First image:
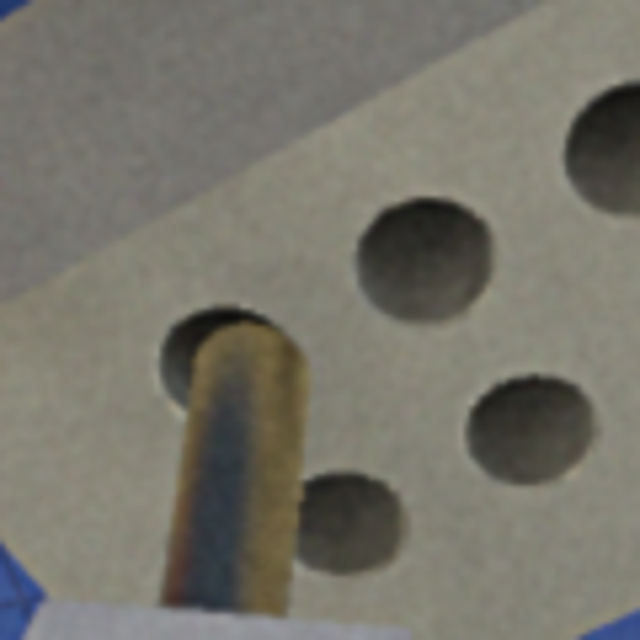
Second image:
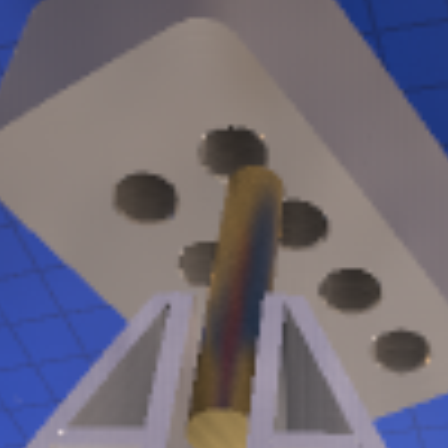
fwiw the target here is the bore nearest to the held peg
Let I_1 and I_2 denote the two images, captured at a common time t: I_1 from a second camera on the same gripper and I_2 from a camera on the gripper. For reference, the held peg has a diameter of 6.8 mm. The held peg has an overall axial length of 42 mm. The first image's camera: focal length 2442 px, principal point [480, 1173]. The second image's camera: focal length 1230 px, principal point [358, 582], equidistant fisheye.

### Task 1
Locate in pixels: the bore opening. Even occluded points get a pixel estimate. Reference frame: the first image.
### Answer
[226, 370]
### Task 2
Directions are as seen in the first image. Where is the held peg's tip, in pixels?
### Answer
[253, 376]
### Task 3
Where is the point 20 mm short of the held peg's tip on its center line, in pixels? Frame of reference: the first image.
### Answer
[225, 598]
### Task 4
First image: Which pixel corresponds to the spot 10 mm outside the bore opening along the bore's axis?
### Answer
[230, 474]
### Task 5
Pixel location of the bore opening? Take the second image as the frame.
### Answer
[233, 154]
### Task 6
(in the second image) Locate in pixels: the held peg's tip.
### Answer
[255, 189]
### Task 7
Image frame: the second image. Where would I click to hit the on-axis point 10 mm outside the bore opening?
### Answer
[224, 207]
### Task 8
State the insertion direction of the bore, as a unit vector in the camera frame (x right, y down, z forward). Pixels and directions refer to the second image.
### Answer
[0.03, -0.84, 0.54]
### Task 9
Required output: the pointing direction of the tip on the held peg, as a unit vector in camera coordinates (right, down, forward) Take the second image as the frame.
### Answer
[0.02, -0.79, 0.62]
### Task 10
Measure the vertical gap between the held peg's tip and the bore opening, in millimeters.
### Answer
5 mm
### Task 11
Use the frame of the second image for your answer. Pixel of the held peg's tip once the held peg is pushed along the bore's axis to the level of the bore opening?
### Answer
[259, 164]
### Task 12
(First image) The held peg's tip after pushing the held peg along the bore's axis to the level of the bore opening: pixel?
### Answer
[250, 325]
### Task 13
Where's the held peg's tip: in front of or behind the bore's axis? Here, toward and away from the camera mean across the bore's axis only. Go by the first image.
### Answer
In front
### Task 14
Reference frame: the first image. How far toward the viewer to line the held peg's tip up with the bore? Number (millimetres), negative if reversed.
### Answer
-3
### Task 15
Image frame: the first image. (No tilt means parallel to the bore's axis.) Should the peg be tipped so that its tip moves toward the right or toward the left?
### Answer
Its tip should move toward the left.
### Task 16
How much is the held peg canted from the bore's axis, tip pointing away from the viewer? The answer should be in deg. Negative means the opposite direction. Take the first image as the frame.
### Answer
1
